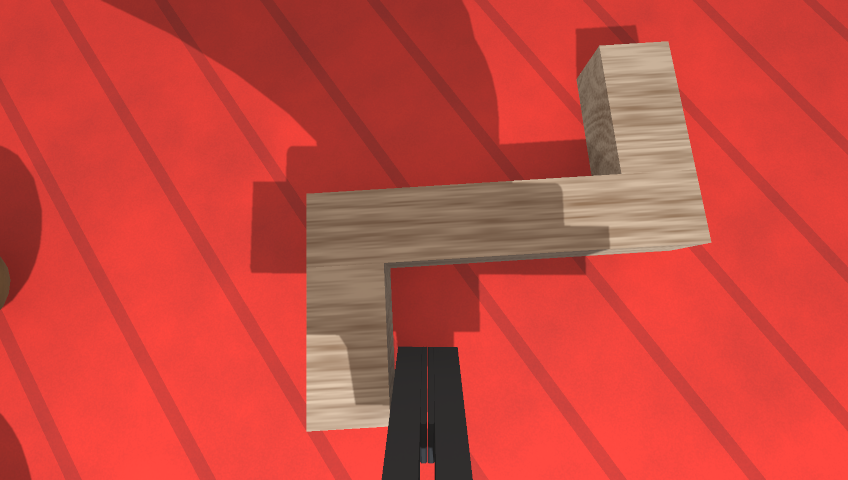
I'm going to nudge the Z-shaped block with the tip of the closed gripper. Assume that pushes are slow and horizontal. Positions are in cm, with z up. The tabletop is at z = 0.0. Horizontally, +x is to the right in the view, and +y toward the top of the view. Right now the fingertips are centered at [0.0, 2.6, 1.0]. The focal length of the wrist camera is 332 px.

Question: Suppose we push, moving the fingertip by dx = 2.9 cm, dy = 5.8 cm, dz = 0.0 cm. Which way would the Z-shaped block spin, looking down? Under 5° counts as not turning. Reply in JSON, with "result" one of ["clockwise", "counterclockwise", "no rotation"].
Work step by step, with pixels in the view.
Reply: The push goes from [427, 364] to [497, 216].
In the view, it goes mostly up.
The center of mass is at [498, 223].
The push's line passes through the center of mass.
Pushing up, through the center of mass, slides it with almost no turn.
Answer: {"result": "no rotation"}

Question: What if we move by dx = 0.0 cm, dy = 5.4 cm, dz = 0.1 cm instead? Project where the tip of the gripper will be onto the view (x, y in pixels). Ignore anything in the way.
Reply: [427, 226]
